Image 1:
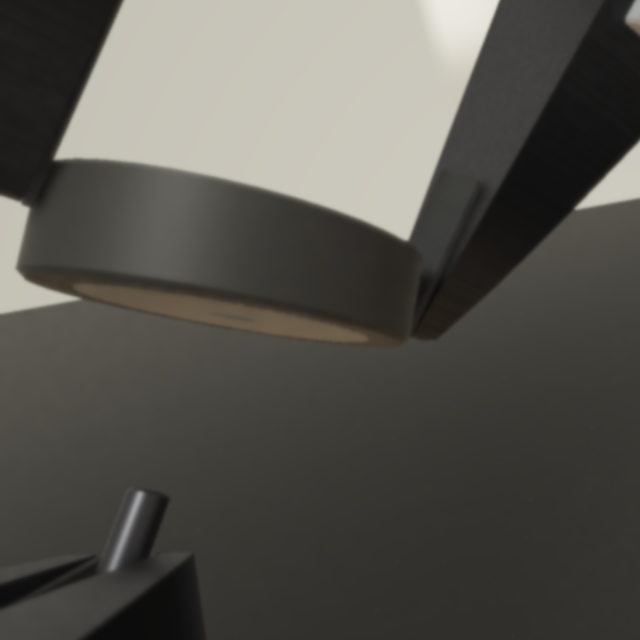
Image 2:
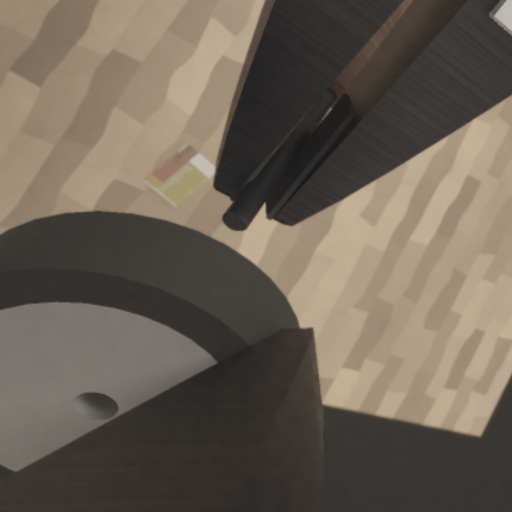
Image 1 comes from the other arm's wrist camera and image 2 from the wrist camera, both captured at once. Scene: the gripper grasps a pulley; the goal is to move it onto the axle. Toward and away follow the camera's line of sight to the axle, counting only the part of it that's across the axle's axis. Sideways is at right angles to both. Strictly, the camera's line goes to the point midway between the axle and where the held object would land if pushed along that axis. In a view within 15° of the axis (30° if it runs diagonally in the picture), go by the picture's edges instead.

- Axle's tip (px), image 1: [150, 491]
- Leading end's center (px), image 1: [233, 317]
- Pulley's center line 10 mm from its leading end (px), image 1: [247, 247]
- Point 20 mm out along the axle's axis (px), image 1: [205, 342]
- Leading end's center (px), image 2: [141, 336]
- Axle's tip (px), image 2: [234, 223]
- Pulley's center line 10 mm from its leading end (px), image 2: [107, 388]
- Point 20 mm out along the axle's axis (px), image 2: [172, 309]
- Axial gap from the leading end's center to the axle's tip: 24.8 mm
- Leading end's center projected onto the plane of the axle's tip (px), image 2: [223, 226]
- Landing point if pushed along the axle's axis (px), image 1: [168, 495]
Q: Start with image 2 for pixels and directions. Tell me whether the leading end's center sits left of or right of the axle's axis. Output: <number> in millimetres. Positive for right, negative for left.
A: -1.1
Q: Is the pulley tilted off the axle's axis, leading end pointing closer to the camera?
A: No
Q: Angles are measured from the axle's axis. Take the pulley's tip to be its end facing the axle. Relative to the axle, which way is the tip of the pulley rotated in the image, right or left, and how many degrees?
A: Left, 2 degrees
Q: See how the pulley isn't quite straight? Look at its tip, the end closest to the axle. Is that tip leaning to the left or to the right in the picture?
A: Left
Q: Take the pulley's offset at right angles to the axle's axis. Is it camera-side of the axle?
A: No.
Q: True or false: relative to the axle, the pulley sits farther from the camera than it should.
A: True
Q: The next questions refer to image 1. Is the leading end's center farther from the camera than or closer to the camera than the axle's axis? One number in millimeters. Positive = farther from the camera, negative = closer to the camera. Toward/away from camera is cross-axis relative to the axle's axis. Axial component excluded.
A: 1.4
